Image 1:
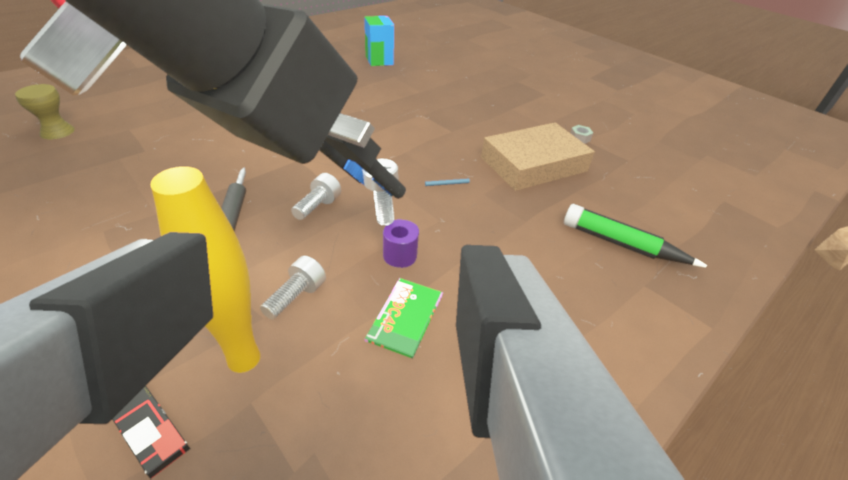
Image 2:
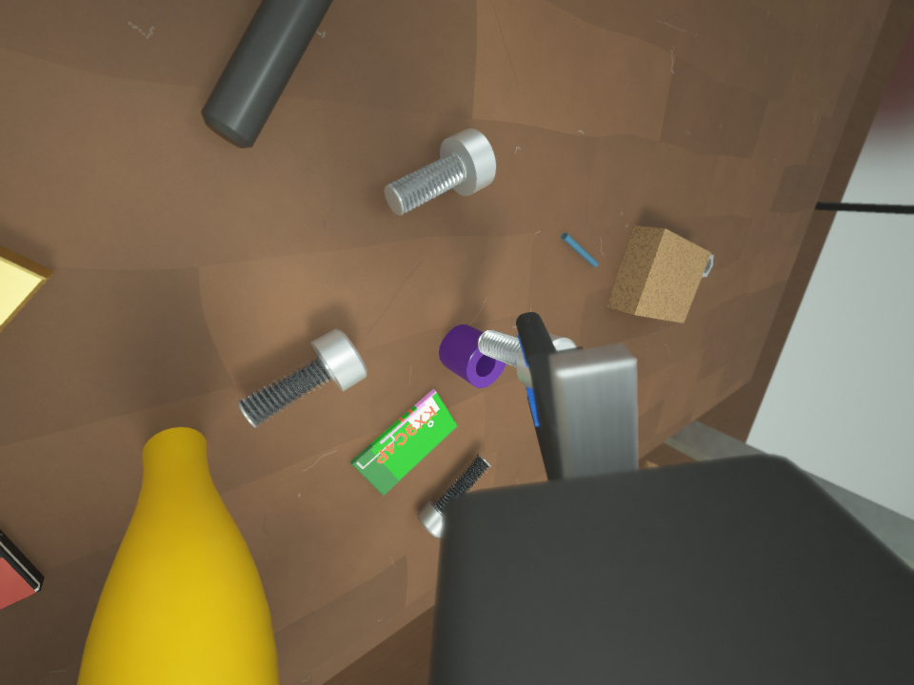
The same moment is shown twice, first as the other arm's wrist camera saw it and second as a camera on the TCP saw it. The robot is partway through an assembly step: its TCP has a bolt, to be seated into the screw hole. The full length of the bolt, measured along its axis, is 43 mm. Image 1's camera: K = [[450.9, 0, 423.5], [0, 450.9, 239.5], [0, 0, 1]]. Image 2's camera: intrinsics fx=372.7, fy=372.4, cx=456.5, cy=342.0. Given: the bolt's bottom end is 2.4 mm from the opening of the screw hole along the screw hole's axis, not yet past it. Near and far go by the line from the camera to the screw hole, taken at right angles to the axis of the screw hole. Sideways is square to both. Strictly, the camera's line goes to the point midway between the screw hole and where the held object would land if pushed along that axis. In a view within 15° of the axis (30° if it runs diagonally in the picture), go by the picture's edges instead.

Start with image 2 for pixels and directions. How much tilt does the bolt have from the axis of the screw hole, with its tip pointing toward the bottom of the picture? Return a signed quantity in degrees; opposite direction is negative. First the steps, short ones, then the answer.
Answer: Tip at (487, 341)
20 mm back along its center line: (517, 352)
If it were straight, that would be at (518, 357)
The difference has a component of 3.6 px toward the top of the picture
At about 2.39 px/mm, that's 3.6 / 2.39 = 1.5 mm
Its back end leans asin(1.5 / 20) = 4° that way, so its tip points toward the bottom of the picture
Final answer: 4
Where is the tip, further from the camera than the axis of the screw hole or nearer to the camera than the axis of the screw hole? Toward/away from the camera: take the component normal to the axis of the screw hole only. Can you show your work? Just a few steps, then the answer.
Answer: Image 2: tip at (487, 341), screw hole at (485, 365)
Image 1: tip at (385, 220), screw hole at (399, 231)
Let g be the gap along the axis, d the offset away from image 2's camera, and s the offset downward in image 2
s ≈ -9.9 mm
In image 2 it looks -4.7 mm out along the axis: 0.74 g + 0.67 d + 0.03 s = -4.7
In image 1 it looks -10.2 mm across the axis (right is positive): 0.99 d + 0.1 s = -10.2
Solving: g = 2.5 mm, d = -9.3 mm
Final answer: nearer
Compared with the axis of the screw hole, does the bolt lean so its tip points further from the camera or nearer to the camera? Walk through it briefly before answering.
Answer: Tip at (487, 341)
20 mm back along its center line: (517, 352)
If it were straight, that would be at (518, 357)
The difference has a component of 2.7 px nearer to the camera
At about 1.52 px/mm, that's 2.7 / 1.52 = 1.8 mm
Its back end leans asin(1.8 / 20) = 5° that way, so its tip points further from the camera
Final answer: further
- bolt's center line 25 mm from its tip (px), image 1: (382, 190)
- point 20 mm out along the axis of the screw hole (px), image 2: (514, 381)
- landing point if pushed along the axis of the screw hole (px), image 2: (484, 340)
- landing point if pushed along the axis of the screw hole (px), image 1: (385, 223)
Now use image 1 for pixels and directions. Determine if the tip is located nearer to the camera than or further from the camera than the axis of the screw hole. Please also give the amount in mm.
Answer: further, 9.2 mm
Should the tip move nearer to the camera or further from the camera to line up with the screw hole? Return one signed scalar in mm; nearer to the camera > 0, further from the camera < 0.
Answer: 9.2
